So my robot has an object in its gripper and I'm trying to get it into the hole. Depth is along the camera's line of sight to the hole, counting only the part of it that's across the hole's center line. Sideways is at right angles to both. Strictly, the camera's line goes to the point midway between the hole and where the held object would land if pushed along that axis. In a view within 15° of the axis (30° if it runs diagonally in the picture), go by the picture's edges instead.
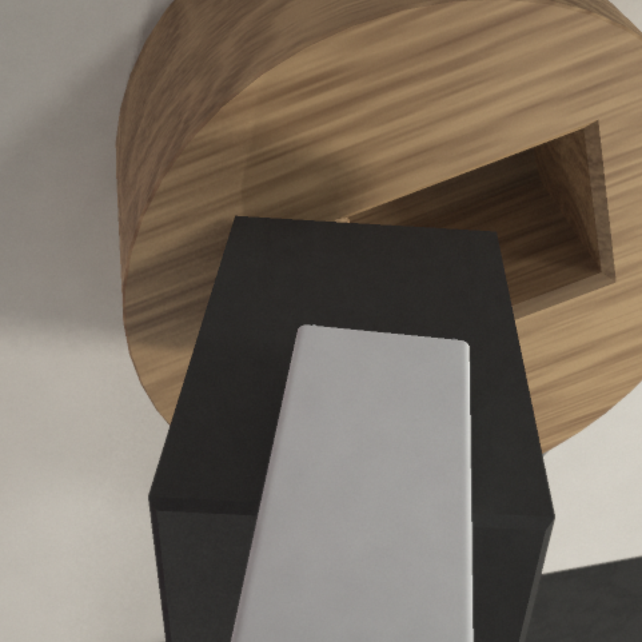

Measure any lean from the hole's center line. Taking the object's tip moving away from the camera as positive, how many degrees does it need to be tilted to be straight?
-13°
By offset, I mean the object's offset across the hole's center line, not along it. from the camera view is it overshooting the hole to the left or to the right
to the left
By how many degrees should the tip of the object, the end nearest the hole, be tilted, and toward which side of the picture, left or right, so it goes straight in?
10° to the left
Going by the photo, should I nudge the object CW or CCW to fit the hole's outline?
Nudge it 20° CCW.
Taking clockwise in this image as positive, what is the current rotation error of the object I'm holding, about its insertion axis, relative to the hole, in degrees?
+20°
